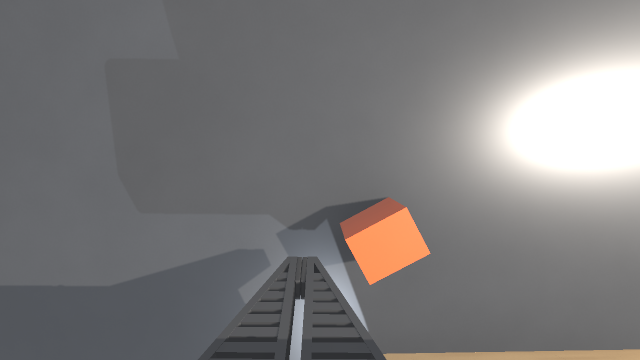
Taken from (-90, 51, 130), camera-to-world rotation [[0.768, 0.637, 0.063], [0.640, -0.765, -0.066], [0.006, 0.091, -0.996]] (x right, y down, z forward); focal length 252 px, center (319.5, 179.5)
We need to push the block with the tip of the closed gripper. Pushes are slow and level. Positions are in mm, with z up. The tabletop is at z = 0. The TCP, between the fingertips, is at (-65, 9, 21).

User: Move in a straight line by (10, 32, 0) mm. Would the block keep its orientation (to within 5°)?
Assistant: No.

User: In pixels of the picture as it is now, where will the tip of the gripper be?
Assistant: (365, 225)

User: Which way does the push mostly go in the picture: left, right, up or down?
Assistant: right
